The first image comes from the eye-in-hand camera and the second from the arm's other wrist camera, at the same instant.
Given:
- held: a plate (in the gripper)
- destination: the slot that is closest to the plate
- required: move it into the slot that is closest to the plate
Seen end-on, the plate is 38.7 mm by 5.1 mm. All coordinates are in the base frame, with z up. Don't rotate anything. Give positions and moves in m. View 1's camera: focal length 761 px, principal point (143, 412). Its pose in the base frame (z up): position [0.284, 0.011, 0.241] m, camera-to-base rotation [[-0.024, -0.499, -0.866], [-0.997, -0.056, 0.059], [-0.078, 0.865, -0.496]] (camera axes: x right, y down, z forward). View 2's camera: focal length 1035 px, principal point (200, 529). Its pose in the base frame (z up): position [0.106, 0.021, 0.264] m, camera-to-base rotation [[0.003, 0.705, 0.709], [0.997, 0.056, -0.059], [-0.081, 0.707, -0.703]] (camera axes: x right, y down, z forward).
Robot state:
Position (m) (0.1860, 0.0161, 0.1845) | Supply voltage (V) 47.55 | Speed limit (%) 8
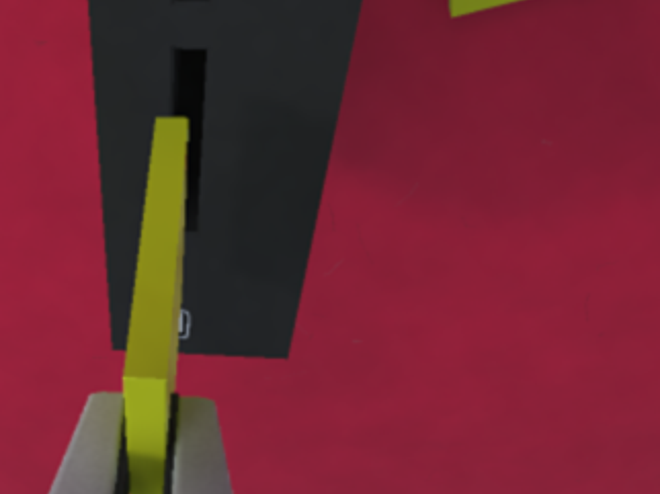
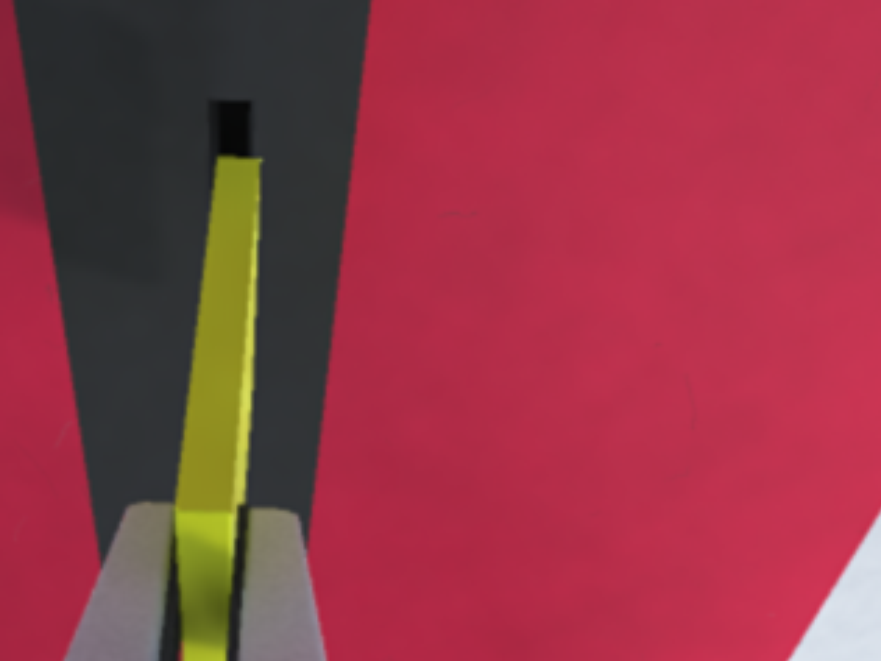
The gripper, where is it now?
(0.1860, 0.0161, 0.1845)
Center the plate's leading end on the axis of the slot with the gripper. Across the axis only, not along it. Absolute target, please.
(0.1885, 0.0139, 0.1842)
